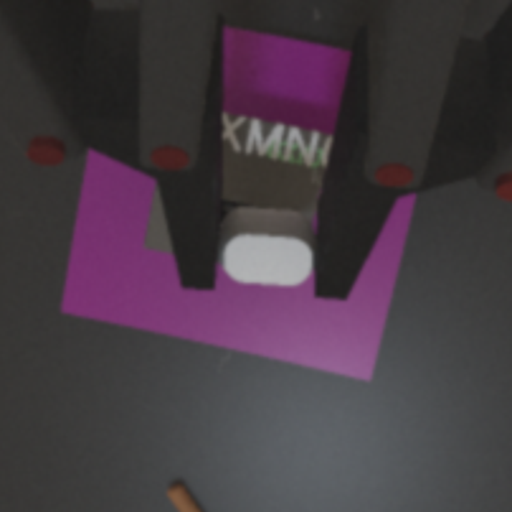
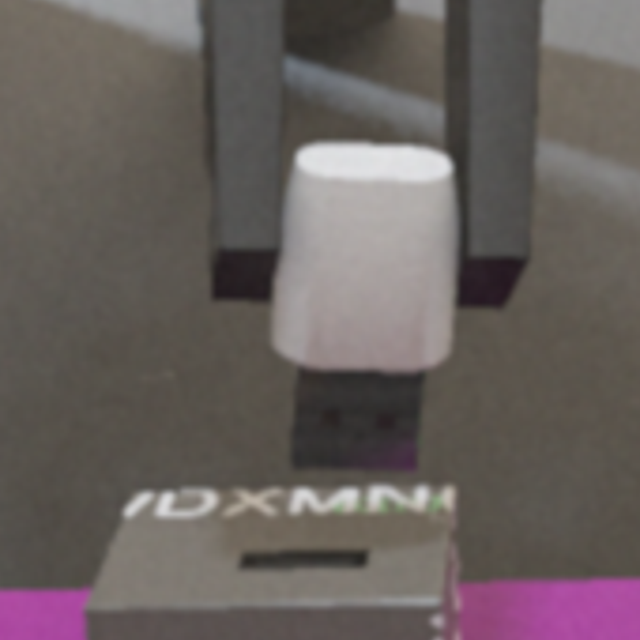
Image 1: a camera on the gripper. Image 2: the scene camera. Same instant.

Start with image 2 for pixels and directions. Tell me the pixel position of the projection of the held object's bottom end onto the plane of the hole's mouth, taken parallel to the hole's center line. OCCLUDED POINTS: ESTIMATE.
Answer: [357, 555]
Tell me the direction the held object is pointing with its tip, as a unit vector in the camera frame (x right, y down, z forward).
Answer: [-0.07, 0.91, 0.41]
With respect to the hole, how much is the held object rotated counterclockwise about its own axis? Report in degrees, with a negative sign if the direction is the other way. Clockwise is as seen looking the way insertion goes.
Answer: 8
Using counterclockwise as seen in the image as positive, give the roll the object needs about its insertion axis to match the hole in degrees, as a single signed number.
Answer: -8
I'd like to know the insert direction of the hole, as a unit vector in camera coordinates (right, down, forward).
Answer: [0.04, 0.97, 0.26]
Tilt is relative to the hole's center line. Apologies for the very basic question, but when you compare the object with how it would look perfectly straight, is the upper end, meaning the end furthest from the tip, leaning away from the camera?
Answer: No
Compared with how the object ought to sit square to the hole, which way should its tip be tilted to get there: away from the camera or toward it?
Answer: Toward it
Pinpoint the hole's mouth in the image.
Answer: [304, 559]
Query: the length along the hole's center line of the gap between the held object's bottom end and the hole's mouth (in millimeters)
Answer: 9.6
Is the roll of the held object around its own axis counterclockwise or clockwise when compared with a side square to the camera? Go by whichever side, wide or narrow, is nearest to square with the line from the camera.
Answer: Counterclockwise
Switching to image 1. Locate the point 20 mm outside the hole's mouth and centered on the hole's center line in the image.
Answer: [233, 219]
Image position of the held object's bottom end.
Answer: [266, 219]
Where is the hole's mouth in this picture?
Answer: [245, 216]
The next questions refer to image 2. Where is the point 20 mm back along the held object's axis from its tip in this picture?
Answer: [366, 270]
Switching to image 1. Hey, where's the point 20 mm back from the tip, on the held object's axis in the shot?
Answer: [267, 244]
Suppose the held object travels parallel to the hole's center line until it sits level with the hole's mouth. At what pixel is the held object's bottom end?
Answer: [270, 218]
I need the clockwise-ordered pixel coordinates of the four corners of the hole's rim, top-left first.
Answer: [217, 198], [277, 210], [272, 234], [212, 221]
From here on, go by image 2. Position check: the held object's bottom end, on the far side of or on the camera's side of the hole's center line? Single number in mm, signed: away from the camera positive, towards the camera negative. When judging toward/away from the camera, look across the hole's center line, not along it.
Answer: 0.2
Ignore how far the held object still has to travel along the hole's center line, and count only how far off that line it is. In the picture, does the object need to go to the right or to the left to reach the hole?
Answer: It needs to go to the left.
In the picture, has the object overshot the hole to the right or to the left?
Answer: It has overshot to the right.
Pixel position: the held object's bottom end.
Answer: [353, 461]
